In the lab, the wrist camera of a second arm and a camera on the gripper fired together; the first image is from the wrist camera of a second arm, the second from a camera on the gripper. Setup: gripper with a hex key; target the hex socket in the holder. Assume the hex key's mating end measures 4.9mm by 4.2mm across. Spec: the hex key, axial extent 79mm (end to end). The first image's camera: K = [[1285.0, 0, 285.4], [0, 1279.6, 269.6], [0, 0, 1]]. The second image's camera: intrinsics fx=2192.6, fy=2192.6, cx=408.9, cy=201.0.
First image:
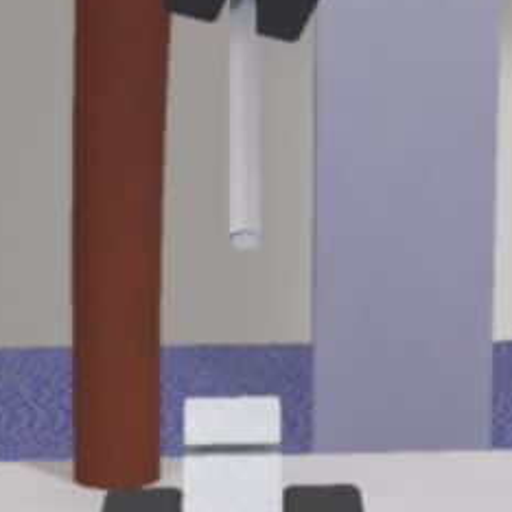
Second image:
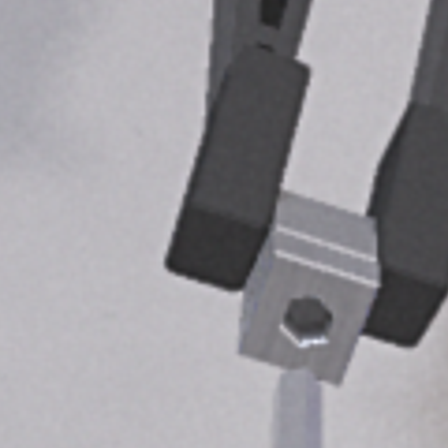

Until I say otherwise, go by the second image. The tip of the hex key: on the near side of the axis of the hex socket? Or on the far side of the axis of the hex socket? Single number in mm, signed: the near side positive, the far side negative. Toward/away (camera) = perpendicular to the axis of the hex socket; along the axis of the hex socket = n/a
3
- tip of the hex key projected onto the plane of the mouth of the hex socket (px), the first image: [246, 408]
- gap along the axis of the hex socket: 27 mm
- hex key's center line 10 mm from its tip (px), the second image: [297, 431]
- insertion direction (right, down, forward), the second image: [-0.04, -0.30, 0.95]
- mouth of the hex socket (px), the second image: [307, 320]
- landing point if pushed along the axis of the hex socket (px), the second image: [301, 291]
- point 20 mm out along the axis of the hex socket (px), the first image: [233, 294]

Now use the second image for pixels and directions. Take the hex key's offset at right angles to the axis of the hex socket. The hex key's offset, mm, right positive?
-1 mm

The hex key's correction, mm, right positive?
1 mm
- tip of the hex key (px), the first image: [244, 241]
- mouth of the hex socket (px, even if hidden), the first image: [233, 420]
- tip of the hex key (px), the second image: [298, 389]
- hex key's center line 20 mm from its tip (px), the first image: [244, 135]
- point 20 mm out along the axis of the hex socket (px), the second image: [306, 392]
